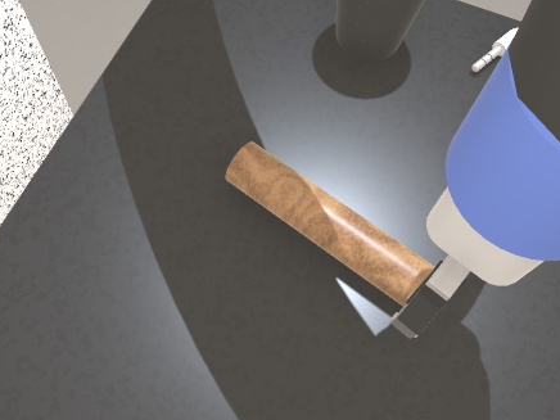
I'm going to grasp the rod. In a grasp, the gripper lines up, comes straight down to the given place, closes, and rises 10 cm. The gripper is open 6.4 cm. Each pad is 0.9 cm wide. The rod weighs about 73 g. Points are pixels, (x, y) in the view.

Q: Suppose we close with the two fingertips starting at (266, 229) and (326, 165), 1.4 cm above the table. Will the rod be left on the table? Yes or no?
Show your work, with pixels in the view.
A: Way in: clear.
The fingers overlap it by 1.8 cm from their tips.
Width at the pads: 3.2 cm
Once gripped, the pads press on it head-on.
Weight: about 73 g
Center of mass: (326, 221), 2.7 cm horizontally from the middle of where it's gripped
The pads can hold that.
Answer: No
